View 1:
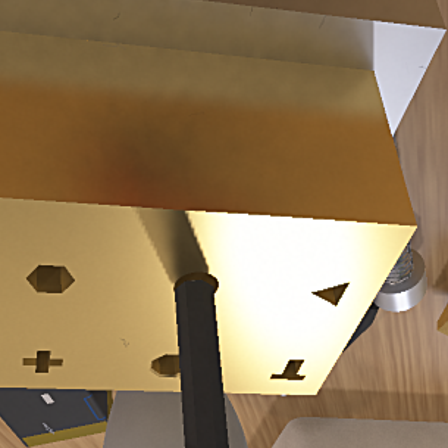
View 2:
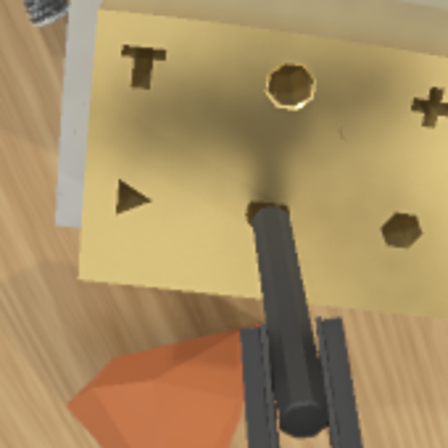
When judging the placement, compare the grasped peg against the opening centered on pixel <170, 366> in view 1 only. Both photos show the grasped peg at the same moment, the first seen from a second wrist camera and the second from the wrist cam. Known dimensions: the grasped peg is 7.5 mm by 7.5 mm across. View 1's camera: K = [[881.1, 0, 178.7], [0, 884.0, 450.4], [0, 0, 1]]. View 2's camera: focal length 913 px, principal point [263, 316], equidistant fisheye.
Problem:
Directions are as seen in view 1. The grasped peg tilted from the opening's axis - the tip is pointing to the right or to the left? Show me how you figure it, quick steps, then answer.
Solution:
Tip at [194, 291]
30 mm back along its center line: [205, 425]
If it were straight, that would be at [210, 428]
The difference has a component of 5.4 px to the left
At about 5.71 px/mm, that's 5.4 / 5.71 = 0.9 mm
Its tail end leans asin(0.9 / 30) = 2° that way, so its tip points to the right
Answer: right

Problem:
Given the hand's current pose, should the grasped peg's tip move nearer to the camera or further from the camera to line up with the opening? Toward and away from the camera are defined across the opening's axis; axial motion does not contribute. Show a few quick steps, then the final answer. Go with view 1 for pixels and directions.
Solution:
View 1: tip at [194, 291], opening at [170, 366]
View 2: tip at [271, 222], opening at [290, 86]
Let g be the gap along the axis, d the offset away from view 1's camera, and s the offset to the right in view 1
s ≈ 6.4 mm
In view 1 it looks -13.6 mm out along the axis: 0.84 g + 0.55 d - 0.01 s = -13.6
In view 2 it looks 25.7 mm out along the axis: 0.34 g - 0.93 d - 0.1 s = 25.7
Solving: g = 2.0 mm, d = -27.6 mm
Answer: further

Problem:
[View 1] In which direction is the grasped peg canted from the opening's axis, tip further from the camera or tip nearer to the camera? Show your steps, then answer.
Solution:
If it were straight, the grasped peg would be seen about 52° from end-on
It's seen about 50° from end-on
Its tail end leans 52 - 50 = 2° nearer to the camera, so its tip points further from the camera
Answer: further
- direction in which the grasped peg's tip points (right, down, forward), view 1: [-0.05, -0.86, 0.50]
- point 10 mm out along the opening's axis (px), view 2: [294, 105]
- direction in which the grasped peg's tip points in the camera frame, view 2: [-0.08, -0.59, 0.80]
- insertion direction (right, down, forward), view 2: [-0.04, -0.56, 0.83]
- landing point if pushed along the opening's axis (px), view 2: [270, 217]
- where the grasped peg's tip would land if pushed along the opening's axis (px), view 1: [193, 284]
